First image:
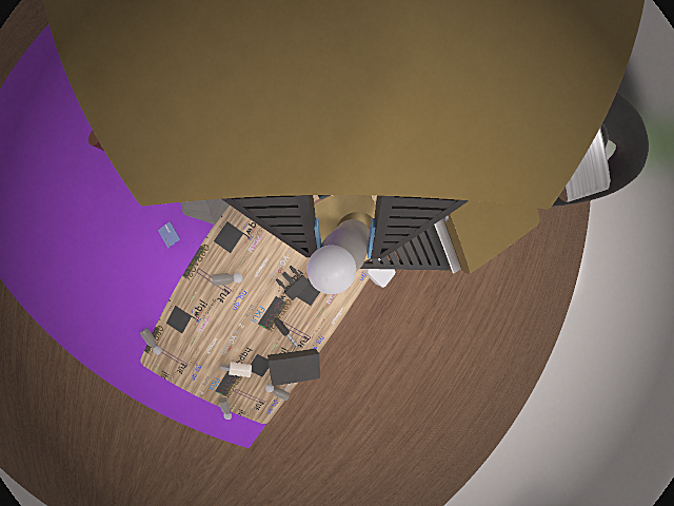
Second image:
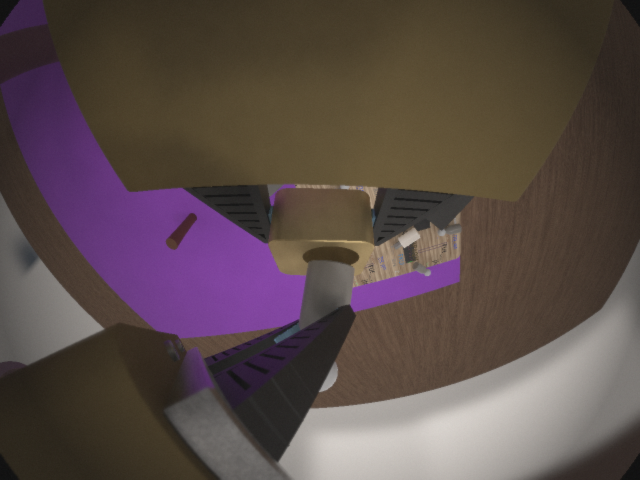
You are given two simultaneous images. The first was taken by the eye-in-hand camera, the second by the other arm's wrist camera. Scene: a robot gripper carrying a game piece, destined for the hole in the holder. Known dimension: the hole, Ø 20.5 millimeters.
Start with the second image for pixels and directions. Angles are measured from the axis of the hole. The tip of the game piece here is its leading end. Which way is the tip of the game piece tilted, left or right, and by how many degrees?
Right, 7 degrees
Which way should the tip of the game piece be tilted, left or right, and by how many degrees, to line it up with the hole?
Left, 7 degrees
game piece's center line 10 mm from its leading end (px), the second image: (327, 292)
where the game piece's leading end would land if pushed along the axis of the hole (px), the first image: (353, 236)
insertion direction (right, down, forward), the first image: [0.03, -0.34, 0.94]
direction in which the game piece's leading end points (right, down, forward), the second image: [0.14, -0.95, 0.29]
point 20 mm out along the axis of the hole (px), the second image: (330, 313)
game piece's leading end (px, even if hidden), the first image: (353, 237)
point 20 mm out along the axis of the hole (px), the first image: (359, 247)
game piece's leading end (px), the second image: (331, 265)
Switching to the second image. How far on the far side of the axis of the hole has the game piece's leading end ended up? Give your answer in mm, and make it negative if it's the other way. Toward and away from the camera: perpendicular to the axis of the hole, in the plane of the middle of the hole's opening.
2.5
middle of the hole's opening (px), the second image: (330, 258)
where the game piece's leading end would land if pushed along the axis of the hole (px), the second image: (331, 260)
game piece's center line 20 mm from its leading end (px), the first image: (344, 251)
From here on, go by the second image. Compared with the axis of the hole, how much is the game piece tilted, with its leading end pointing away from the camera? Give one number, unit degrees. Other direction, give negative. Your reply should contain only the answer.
-9
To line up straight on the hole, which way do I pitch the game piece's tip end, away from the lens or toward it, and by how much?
Away from the lens, 9°
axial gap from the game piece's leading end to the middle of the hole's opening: 1.8 mm
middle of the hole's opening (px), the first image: (357, 233)
